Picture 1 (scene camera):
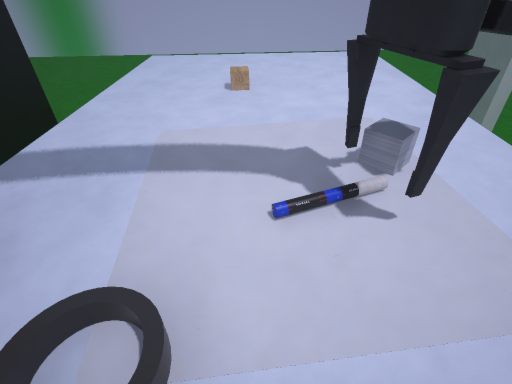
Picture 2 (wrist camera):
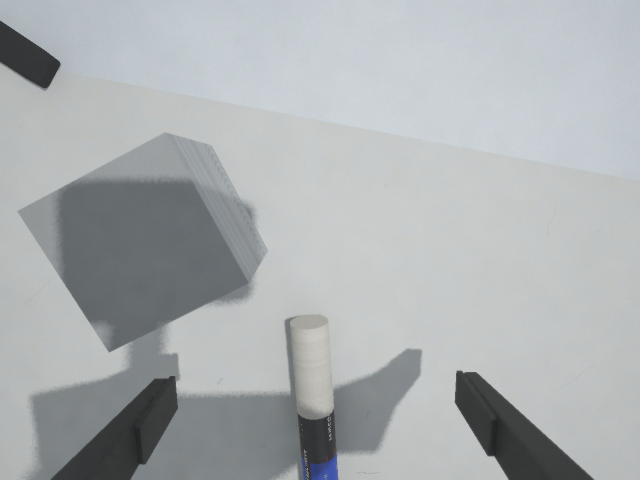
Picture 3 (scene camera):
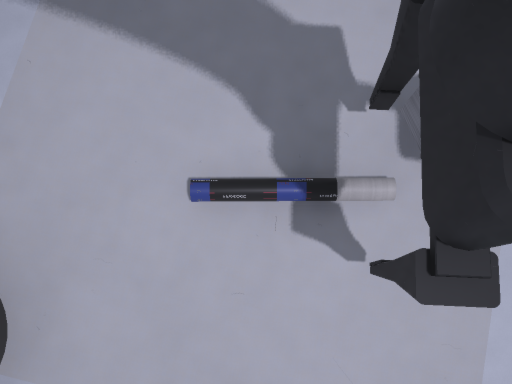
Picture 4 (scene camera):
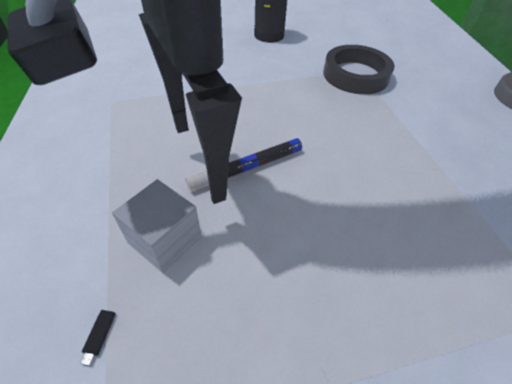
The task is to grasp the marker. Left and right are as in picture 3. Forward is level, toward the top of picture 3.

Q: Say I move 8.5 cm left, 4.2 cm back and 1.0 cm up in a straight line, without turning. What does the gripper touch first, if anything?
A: Nothing
